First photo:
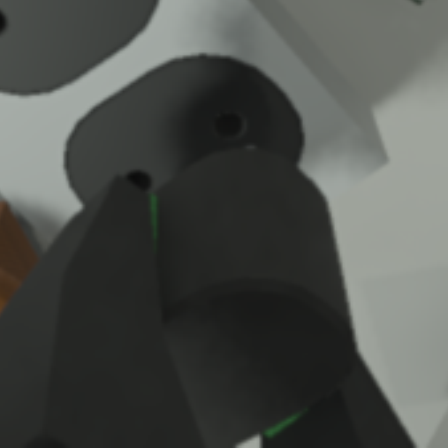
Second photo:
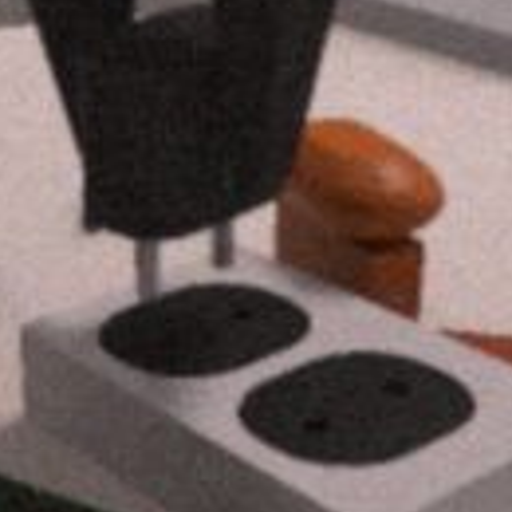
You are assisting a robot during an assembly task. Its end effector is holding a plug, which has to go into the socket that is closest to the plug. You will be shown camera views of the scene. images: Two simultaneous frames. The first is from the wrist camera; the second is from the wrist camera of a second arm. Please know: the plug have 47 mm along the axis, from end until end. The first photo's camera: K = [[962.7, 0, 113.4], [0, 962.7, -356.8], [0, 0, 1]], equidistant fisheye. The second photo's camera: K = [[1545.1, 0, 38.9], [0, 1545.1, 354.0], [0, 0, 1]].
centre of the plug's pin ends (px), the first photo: [202, 189]
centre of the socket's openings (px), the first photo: [183, 155]
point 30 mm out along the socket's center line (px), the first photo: [175, 259]
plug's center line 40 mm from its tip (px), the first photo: [200, 354]
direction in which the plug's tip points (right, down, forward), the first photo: [0.09, -0.01, 1.00]
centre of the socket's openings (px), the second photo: [204, 327]
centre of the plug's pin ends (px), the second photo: [185, 281]
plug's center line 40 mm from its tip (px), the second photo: [184, 69]
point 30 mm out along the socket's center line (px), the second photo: [205, 175]
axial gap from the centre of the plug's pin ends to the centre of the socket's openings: 9 mm
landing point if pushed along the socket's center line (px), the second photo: [185, 325]
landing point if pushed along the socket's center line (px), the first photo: [203, 160]
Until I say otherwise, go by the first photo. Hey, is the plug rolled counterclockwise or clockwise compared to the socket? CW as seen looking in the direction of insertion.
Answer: counterclockwise
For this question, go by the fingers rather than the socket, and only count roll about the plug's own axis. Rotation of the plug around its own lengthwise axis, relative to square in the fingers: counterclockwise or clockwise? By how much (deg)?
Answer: clockwise, 8°
